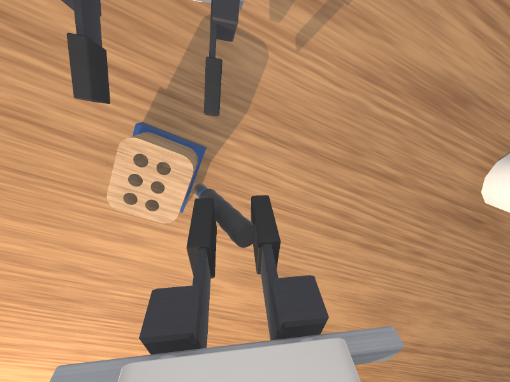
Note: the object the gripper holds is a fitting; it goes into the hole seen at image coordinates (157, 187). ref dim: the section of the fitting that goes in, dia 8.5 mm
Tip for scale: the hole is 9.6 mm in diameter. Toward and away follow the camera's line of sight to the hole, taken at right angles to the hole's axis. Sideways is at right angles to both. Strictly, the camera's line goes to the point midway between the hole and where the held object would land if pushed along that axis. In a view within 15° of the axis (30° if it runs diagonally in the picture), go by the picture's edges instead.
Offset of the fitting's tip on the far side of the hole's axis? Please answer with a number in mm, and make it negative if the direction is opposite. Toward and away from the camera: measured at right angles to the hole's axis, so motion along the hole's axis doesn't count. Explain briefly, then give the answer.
Tip at (199, 189), hole at (157, 187)
Gap along the axis ≈ 11.0 mm
Pushed straight in, it lands at (201, 183)
Its miss has a component of 22.6 px closer to the camera
Scale that way ≈ 1.28 px/mm
Offset = 22.6 / 1.28 = 17.7 mm
=> -17.7

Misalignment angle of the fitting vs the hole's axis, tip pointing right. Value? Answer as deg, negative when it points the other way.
-20

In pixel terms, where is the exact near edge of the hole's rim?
(160, 182)

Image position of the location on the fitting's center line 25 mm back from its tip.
(212, 202)

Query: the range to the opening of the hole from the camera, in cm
17.3 cm

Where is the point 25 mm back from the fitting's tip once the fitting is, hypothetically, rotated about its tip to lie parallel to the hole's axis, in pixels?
(195, 204)

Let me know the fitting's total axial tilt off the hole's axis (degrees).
24
